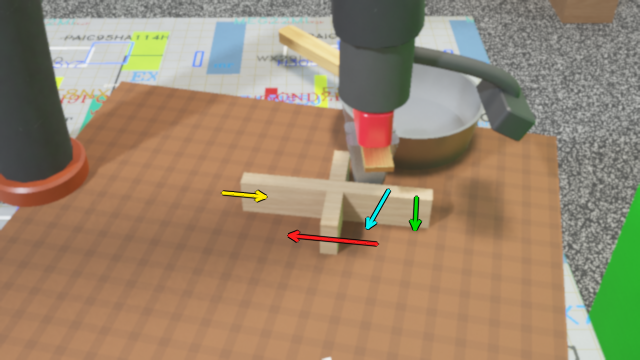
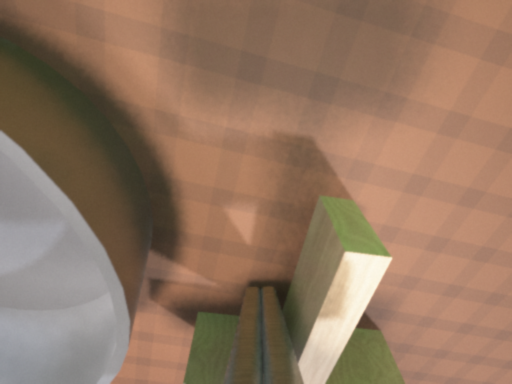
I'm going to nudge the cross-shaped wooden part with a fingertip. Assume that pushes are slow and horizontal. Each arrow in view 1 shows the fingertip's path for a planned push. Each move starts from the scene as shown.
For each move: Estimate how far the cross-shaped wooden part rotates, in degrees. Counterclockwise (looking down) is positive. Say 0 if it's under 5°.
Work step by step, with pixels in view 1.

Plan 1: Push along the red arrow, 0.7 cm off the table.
Center of mass: (335, 200)
Path: (376, 243) to (289, 235)
Looking along the push, its line passes 3.9 cm left of the center of mass.
Pushing on the left turns it clockwise.
Answer: -41

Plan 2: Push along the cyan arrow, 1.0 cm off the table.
Center of mass: (335, 200)
Path: (388, 190) to (367, 227)
Looking along the push, its line passes 3.6 cm left of the center of mass.
Pushing on the left turns it clockwise.
Answer: -30
